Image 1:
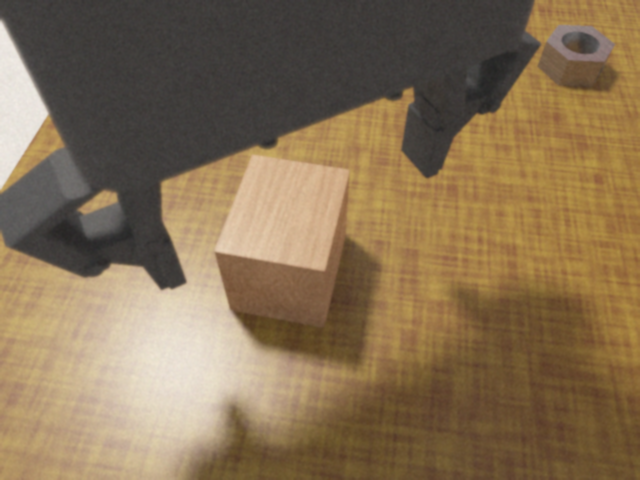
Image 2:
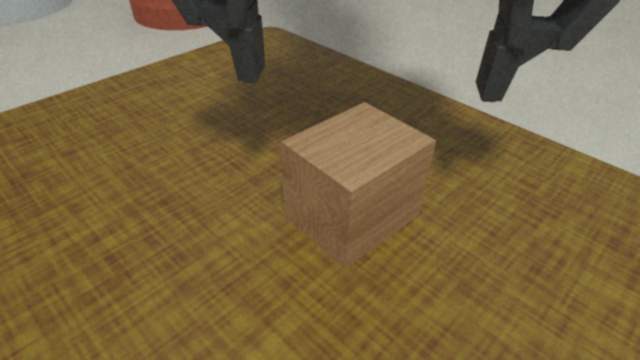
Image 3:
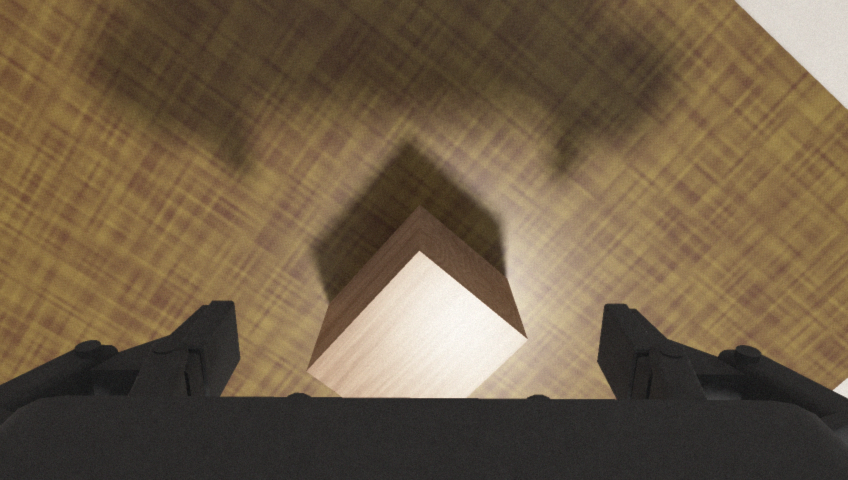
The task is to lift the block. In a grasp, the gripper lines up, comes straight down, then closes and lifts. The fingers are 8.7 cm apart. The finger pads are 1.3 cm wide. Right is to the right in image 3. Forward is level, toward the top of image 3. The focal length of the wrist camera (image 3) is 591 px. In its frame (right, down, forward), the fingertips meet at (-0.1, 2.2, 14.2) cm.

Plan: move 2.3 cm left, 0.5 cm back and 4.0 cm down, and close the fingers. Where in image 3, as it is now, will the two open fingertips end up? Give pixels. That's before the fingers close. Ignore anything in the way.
(203, 281) and (487, 284)

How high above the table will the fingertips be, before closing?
1.9 cm

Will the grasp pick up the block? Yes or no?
No

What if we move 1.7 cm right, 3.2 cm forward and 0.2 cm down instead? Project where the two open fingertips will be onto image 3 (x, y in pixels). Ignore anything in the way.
(299, 200) and (686, 203)
